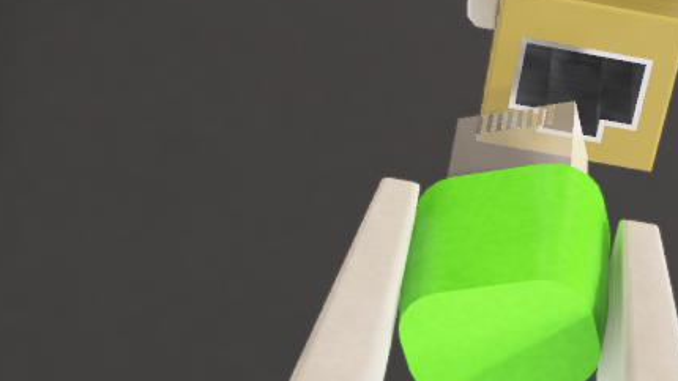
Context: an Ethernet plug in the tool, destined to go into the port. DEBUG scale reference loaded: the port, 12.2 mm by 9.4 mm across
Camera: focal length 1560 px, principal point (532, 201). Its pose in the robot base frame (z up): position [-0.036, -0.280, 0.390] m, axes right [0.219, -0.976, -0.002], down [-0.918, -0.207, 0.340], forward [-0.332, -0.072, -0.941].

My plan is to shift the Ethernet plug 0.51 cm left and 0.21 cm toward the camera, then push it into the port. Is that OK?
Not yet. That move goes the wrong way. Turn the Ethernet plug 22 degrees clockwise, as seen from its back end. Move the Ethernet plug 0.51 cm right and 0.21 cm toward the camera. Then guide it straight in.

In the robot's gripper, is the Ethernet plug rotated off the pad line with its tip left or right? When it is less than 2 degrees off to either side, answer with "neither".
neither

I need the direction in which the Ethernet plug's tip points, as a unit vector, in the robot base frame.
[0.24, 0.00, -0.97]

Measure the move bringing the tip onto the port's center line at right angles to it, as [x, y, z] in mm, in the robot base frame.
[2.8, -4.8, 0.7]

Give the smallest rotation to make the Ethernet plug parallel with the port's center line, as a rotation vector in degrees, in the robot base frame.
[0, 0, 0]

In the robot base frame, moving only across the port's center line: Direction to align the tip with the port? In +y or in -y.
-y

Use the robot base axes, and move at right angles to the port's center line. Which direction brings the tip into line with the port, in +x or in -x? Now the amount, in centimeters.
+x, 0.28 cm
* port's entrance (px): (579, 84)
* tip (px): (523, 137)
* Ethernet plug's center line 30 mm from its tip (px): (501, 325)
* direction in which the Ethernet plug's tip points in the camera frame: [0.05, -0.55, 0.83]
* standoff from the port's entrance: 0.78 cm
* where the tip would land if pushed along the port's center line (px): (528, 97)
